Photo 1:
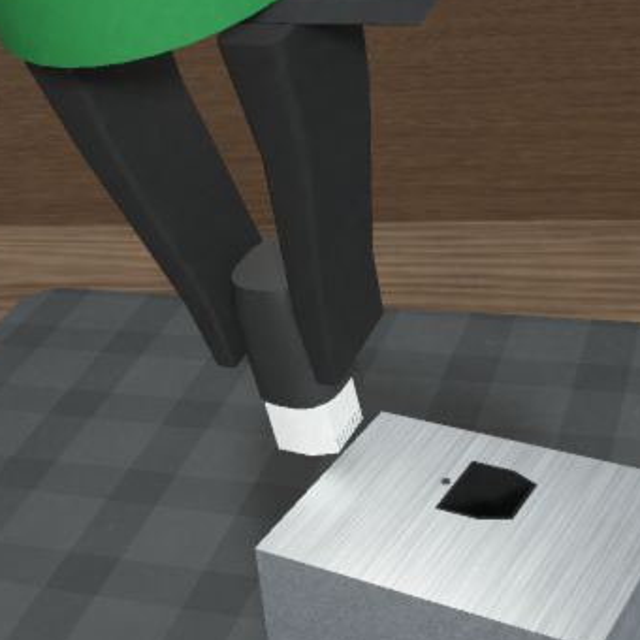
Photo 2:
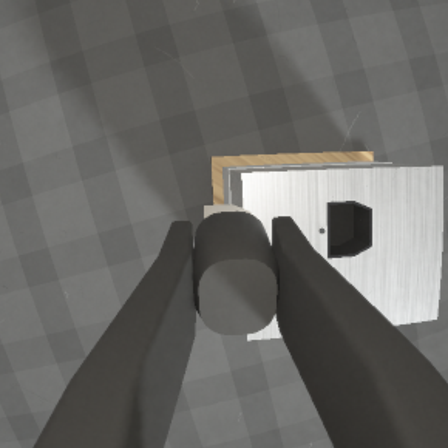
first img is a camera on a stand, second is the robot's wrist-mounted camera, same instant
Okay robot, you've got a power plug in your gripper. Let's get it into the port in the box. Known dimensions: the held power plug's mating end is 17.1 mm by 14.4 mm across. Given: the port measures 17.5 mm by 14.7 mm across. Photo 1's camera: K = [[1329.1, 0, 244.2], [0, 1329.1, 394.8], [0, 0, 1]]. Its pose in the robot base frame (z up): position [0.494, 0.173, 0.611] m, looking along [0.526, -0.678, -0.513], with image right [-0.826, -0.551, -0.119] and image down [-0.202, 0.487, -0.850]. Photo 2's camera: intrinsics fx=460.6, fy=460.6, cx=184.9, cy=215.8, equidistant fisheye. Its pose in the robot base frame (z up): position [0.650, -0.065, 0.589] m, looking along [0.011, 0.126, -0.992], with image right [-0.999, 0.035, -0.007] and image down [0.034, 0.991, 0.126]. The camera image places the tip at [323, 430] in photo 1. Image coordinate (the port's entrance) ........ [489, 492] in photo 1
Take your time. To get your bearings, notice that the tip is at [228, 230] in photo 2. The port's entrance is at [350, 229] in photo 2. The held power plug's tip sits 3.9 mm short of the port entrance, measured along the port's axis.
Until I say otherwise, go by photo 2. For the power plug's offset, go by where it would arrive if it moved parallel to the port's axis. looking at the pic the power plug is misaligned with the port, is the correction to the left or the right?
to the right
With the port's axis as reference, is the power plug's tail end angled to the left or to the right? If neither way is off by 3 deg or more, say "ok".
ok
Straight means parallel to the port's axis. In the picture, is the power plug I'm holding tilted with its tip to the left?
No
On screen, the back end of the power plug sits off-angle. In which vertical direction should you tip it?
Up
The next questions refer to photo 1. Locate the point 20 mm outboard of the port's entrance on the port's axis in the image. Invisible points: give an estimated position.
[486, 414]
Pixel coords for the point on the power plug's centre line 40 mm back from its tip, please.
[284, 291]
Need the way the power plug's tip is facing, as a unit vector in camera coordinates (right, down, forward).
[0.24, 0.76, 0.60]
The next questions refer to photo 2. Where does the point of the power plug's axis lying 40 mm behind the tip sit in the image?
[236, 284]
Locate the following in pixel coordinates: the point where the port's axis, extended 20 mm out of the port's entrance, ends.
[372, 239]
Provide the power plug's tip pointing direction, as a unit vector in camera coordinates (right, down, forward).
[0.04, -0.30, 0.95]
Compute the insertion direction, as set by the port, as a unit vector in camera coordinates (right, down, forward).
[0.01, -0.13, 0.99]
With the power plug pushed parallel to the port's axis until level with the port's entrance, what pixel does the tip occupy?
[227, 228]
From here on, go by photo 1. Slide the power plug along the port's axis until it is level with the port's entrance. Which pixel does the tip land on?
[325, 444]
